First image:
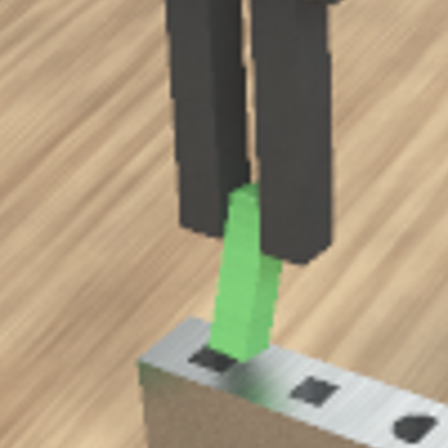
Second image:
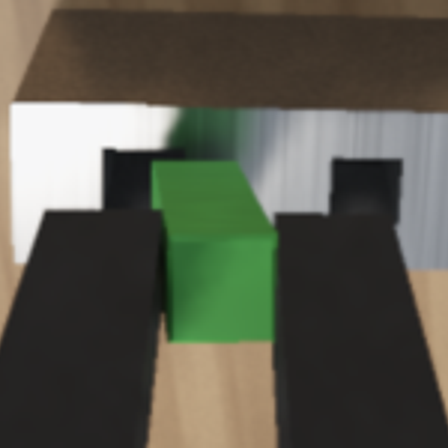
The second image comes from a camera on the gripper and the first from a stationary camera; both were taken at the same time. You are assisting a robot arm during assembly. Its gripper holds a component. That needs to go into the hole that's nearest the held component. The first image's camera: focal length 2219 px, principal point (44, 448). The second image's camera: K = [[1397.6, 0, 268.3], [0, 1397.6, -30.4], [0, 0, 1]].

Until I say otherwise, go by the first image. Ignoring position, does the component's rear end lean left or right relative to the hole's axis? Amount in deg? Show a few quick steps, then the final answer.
Leading end at (238, 349)
30 mm back along its center line: (255, 243)
If it were straight, that would be at (229, 250)
The difference has a component of 26.2 px right
At about 4.03 px/mm, that's 26.2 / 4.03 = 6.5 mm
Its rear end leans asin(6.5 / 30) = 13° that way, so its leading end points left
Answer: 13 degrees right
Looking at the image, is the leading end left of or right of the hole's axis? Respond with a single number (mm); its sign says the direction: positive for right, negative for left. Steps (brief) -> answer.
Leading end at (238, 349), hole at (216, 356)
Gap along the axis ≈ 4.7 mm
Pushed straight in, it lands at (239, 364)
Its miss has a component of 21.7 px right
Scale that way ≈ 3.88 px/mm
Offset = 21.7 / 3.88 = 5.6 mm
Answer: +5.6
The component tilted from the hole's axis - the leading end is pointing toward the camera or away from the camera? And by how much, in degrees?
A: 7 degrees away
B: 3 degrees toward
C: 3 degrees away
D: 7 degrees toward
D
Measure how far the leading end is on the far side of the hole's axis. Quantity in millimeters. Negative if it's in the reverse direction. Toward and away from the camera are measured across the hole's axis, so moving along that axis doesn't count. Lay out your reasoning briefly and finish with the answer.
The first image: leading end at (238, 349), hole at (216, 356)
The second image: leading end at (194, 202), hole at (142, 186)
Let g be the gap along the axis, d the offset away from the first image's camera, and s the offset to the right in the first image
s ≈ 5.6 mm
In the first image it looks 1.3 mm out along the axis: 0.82 g + 0.58 d = 1.3
In the second image it looks 1.0 mm out along the axis: 0.42 g - 0.63 d - 0.66 s = 1.0
Solving: g = 4.7 mm, d = -4.3 mm
Answer: -4.3
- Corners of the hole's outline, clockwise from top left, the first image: (186, 361), (212, 338), (247, 351), (221, 374)
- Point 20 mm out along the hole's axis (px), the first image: (210, 292)
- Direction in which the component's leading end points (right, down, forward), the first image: [-0.10, 0.86, 0.50]
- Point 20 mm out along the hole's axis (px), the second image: (132, 255)
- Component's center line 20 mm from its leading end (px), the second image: (205, 236)
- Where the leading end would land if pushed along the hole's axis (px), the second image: (195, 187)
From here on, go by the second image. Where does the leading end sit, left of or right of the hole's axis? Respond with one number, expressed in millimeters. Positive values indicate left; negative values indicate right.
-7.1
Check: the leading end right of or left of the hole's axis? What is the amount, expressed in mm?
7.1 mm right
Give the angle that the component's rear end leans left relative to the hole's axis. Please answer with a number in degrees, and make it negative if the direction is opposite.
-4
